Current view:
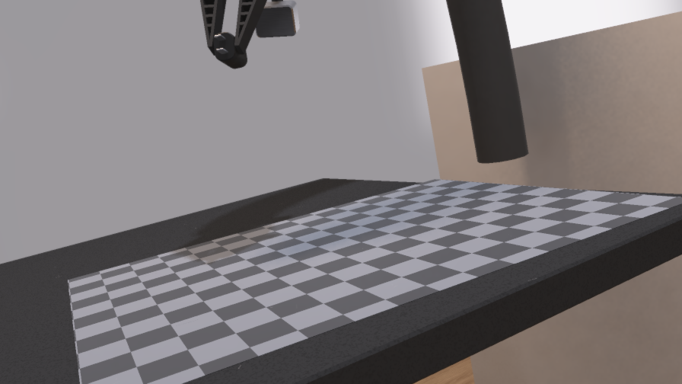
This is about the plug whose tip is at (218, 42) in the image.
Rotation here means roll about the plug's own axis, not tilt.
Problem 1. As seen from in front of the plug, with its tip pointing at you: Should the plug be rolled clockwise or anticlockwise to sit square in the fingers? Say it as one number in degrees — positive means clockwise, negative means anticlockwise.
9

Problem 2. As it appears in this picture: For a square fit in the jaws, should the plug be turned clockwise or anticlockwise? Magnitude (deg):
clockwise, 9°

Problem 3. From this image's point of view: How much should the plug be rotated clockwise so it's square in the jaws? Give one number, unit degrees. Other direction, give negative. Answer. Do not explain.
9
